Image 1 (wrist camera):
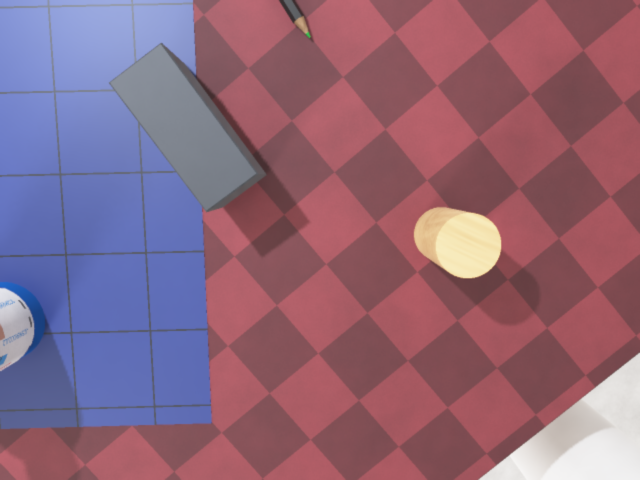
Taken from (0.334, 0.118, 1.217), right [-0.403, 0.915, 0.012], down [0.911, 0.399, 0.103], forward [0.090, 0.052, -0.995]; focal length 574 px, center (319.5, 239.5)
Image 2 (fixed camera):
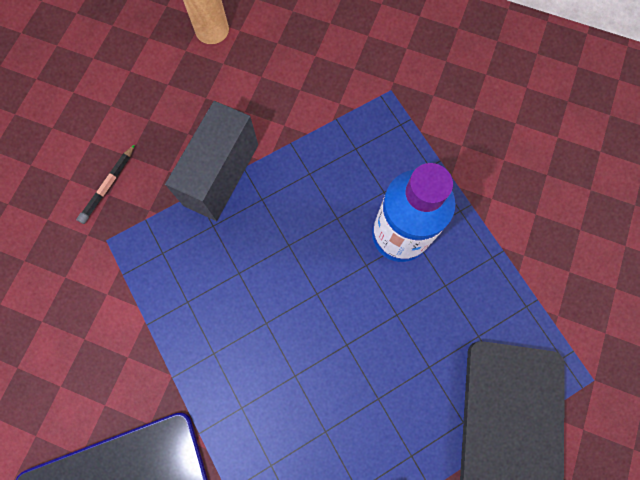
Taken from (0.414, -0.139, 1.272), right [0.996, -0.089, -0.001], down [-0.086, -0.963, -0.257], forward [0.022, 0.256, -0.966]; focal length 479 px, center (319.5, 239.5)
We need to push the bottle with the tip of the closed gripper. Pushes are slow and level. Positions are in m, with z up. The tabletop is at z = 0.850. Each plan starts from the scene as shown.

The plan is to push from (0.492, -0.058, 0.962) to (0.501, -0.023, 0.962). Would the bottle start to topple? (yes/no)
yes

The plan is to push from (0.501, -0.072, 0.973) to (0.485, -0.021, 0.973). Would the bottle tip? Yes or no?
Yes
